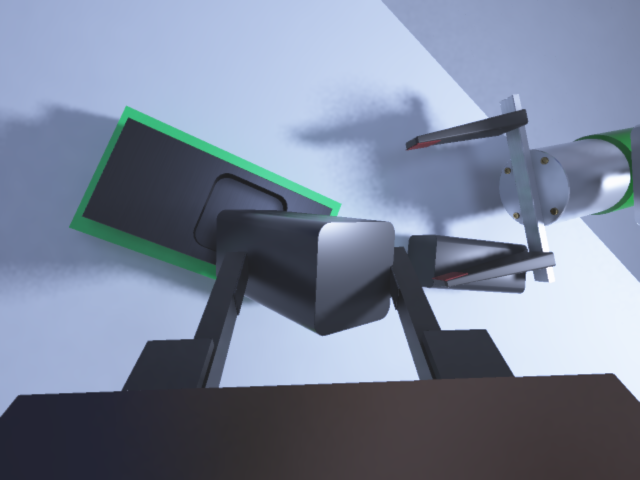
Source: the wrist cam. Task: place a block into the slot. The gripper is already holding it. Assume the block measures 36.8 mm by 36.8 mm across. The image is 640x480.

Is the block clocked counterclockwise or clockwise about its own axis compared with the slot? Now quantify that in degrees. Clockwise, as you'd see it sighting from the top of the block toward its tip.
counterclockwise, 23°
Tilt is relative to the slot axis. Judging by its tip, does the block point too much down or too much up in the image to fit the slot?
up
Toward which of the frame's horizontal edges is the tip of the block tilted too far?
Toward the top edge
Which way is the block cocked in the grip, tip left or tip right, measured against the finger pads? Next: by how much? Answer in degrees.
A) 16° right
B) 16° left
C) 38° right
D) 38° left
D
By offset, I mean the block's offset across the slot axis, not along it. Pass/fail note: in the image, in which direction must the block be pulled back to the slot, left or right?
Left
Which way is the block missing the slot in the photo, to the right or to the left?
It's missing it to the right.
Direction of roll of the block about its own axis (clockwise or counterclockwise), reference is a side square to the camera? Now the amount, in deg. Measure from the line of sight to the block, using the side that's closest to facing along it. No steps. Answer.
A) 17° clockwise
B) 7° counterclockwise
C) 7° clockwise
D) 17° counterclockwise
D
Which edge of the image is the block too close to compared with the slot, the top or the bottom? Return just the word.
bottom
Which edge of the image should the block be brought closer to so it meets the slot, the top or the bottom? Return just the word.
top
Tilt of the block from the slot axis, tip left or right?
left
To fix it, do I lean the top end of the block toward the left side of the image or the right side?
Left side
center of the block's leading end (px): x=250, y=245
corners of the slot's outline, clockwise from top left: x=219, y=168, x=291, y=200, x=263, y=269, x=188, y=241
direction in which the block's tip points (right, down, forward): [-0.63, -0.12, 0.77]
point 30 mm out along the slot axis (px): x=245, y=216
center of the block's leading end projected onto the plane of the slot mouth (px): x=249, y=245
